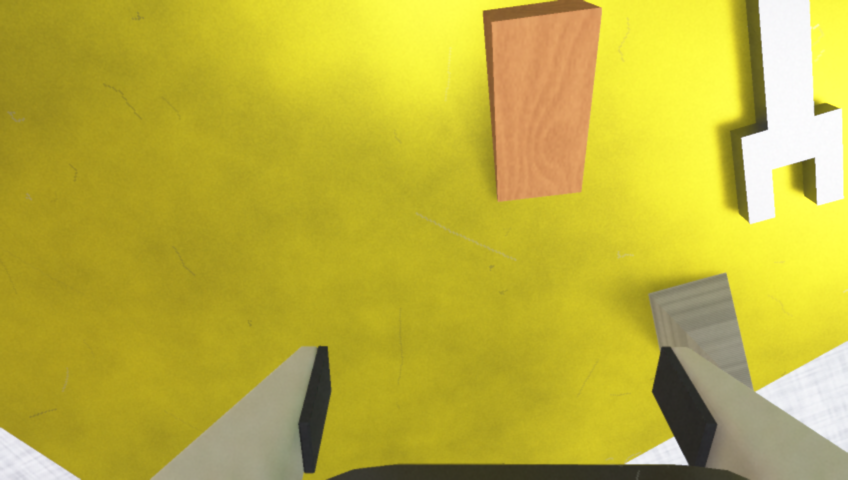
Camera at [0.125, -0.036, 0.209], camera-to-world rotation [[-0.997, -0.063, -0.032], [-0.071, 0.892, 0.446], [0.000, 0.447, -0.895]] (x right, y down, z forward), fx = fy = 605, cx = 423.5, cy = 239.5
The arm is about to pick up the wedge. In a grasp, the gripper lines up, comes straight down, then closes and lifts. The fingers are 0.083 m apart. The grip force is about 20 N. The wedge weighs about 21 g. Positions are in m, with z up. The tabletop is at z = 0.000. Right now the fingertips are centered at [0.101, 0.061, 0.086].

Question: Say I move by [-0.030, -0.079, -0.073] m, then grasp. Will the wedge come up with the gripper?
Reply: Yes

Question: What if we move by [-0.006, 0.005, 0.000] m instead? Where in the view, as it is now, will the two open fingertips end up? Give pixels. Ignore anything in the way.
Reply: [352, 384] and [673, 385]
